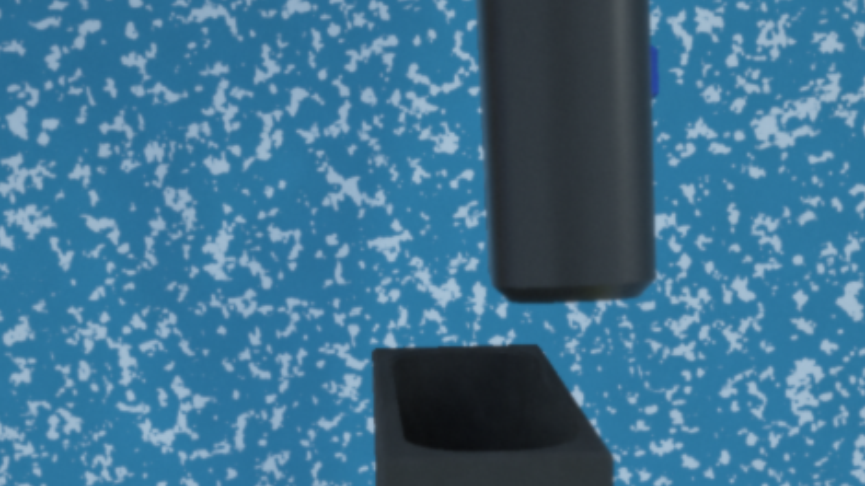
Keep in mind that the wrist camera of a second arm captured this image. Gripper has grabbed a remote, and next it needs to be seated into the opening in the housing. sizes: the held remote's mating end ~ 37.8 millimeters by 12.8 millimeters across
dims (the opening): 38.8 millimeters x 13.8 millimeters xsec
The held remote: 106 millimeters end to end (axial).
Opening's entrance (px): (474,392)
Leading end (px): (564,287)
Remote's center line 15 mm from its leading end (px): (557,111)
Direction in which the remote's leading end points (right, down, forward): [0.05, 0.98, 0.18]

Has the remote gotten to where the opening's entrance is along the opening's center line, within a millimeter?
No
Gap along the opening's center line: 9.1 mm
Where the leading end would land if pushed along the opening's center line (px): (563,389)

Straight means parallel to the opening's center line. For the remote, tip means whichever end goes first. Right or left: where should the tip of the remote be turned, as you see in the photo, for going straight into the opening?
left

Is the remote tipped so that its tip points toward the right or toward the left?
Its tip points toward the right.

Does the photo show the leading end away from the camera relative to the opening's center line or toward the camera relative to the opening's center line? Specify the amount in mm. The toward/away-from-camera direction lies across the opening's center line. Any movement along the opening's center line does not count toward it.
0.9 mm away

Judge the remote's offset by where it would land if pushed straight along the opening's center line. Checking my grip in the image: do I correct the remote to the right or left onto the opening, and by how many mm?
Left, 7.8 mm

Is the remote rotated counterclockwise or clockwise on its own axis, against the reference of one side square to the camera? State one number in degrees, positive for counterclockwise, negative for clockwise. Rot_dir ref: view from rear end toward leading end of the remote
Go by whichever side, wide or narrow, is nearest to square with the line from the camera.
3

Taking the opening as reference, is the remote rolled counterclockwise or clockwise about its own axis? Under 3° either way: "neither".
Clockwise

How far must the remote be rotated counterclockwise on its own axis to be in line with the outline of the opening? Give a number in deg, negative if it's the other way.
5

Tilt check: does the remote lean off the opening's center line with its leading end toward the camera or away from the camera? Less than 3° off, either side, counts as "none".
Toward
